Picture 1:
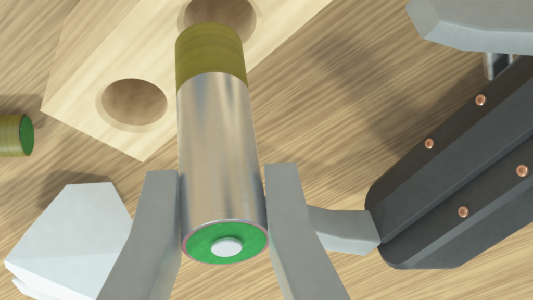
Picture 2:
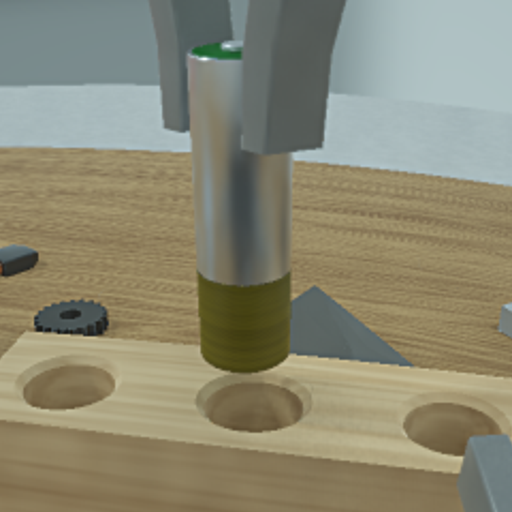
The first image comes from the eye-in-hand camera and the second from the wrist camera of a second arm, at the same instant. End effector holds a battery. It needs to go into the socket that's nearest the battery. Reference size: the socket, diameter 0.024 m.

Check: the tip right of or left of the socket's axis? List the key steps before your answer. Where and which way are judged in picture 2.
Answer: Tip at (245, 350), socket at (253, 399)
Gap along the axis ≈ 11.6 mm
Pushed straight in, it lands at (245, 392)
Its miss has a component of 8.7 px left
Scale that way ≈ 4.16 px/mm
Offset = 8.7 / 4.16 = 2.1 mm
=> left
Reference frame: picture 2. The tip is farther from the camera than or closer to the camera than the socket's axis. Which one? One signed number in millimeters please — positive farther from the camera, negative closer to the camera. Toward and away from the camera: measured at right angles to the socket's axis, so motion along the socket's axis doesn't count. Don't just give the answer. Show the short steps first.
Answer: Picture 2: tip at (245, 350), socket at (253, 399)
Picture 1: tip at (208, 48), socket at (220, 25)
Let g be the gap along the axis, d the offset away from picture 2's camera, and s the offset to the right in picture 2
s ≈ -2.1 mm
In picture 2 it looks 11.6 mm out along the axis: 0.85 g + 0.52 d = 11.6
In picture 1 it looks -3.9 mm across the axis (right is positive): -0.85 d + 0.53 s = -3.9
Solving: g = 11.6 mm, d = 3.3 mm
=> 3.3
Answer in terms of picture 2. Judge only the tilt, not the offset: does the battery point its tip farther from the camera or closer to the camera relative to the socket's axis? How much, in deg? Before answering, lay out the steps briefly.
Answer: If it were straight, the battery would be seen about 62° from end-on
It's seen about 58° from end-on
Its back end leans 62 - 58 = 4° closer to the camera, so its tip points farther from the camera
=> farther, 4°
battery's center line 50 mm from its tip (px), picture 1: (220, 176)
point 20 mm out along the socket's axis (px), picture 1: (221, 64)
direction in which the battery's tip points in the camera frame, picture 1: [-0.12, -0.77, 0.63]
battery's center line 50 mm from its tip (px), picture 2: (241, 143)
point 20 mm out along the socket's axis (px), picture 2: (254, 324)
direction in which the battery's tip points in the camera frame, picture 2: [0.02, 0.79, 0.61]
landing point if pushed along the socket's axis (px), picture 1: (208, 25)
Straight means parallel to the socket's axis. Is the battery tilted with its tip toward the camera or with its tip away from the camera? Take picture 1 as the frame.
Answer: It's tilted 3° with its tip toward the camera.
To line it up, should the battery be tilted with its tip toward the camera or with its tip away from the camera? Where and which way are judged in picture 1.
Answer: Tilt it 3° with its tip away from the camera.
